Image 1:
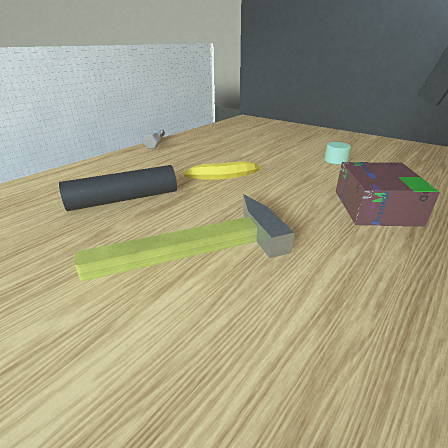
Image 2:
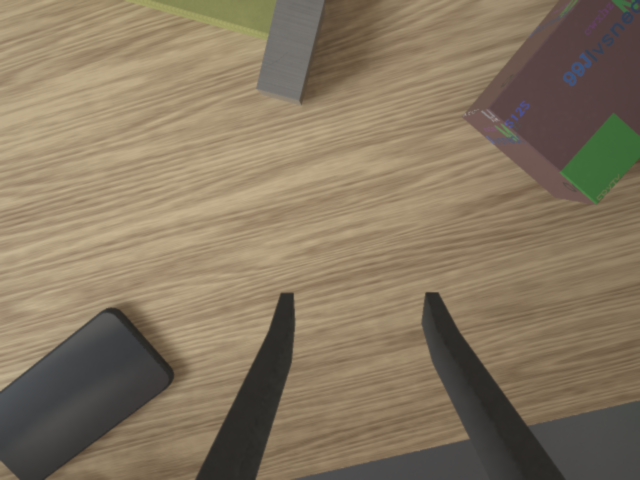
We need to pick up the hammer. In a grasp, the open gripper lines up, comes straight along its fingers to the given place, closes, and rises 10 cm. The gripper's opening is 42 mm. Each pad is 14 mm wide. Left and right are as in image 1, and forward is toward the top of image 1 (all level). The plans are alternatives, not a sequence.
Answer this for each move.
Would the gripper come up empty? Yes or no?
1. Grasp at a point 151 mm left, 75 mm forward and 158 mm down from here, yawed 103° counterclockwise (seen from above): Yes
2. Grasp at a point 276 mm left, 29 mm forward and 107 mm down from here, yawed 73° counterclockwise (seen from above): Yes
